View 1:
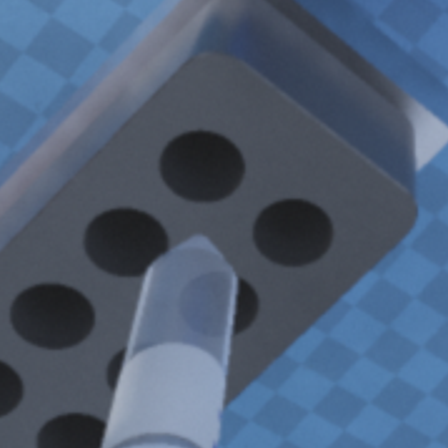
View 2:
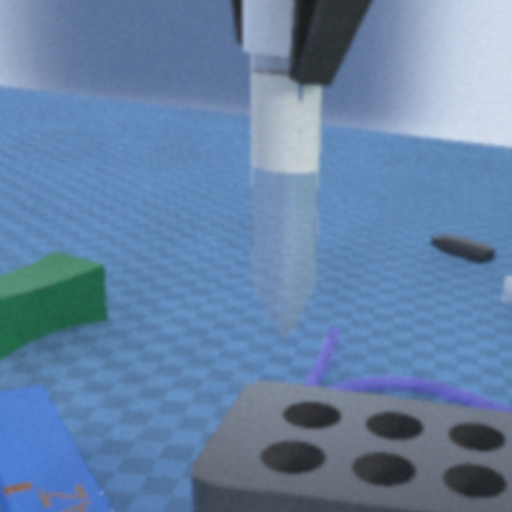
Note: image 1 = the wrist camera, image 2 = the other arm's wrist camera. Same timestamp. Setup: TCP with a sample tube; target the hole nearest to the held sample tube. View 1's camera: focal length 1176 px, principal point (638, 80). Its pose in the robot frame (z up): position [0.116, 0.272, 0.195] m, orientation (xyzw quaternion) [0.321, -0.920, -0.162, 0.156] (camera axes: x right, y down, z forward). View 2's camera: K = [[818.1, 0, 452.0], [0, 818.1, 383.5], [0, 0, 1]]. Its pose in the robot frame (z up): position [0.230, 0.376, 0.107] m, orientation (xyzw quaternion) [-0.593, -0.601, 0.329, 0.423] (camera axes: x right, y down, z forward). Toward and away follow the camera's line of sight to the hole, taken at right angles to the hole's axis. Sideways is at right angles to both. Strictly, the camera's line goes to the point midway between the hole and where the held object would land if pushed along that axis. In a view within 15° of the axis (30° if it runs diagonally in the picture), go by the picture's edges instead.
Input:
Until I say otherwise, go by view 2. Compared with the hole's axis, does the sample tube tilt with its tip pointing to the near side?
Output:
yes
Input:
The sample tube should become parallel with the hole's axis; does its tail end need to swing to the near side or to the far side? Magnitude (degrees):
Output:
near side, 3°
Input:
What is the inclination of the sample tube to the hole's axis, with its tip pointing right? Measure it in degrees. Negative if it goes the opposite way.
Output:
1
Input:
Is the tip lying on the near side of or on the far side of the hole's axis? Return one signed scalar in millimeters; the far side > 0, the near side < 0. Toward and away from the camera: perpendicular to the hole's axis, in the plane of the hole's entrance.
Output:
2
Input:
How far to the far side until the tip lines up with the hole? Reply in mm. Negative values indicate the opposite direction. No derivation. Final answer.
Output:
-2
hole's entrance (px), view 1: (202, 167)
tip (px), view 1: (198, 244)
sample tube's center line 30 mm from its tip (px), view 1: (173, 380)
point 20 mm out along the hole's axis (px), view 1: (181, 232)
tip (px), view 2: (283, 334)
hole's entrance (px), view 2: (293, 456)
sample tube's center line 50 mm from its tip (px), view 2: (286, 48)
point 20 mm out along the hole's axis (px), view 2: (297, 366)
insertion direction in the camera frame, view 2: [-0.12, 0.90, 0.43]
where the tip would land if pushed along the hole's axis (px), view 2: (279, 450)
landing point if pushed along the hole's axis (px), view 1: (223, 159)
